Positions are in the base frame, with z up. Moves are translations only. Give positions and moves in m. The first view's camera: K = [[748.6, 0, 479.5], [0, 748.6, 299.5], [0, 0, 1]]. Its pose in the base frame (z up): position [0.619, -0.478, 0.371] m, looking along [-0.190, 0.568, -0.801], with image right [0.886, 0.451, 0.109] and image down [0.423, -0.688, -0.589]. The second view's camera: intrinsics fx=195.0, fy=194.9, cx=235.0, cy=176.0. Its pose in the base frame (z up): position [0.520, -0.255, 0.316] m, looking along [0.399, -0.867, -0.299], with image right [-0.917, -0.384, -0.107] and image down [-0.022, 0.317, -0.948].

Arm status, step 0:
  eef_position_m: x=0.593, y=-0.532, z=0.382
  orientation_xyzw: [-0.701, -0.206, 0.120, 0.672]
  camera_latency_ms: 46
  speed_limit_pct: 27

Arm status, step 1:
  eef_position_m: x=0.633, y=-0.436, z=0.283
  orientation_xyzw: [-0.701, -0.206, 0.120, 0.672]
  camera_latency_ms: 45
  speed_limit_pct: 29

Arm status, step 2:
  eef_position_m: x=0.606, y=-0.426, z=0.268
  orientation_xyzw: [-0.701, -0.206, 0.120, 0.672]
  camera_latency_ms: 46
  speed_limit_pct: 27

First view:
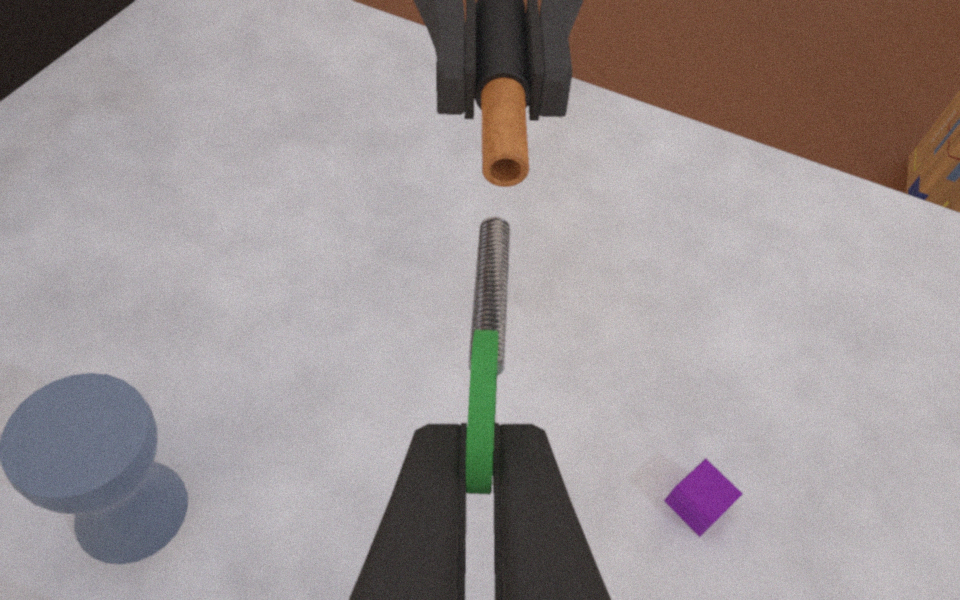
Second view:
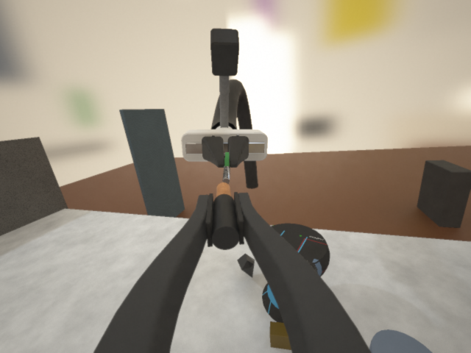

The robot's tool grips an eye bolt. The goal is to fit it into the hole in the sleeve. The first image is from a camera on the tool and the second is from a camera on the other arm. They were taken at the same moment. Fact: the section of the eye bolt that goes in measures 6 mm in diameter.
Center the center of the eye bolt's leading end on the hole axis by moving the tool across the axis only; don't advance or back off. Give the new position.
x=0.608, y=-0.425, z=0.268

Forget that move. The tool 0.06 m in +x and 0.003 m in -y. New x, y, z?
x=0.666, y=-0.429, z=0.268
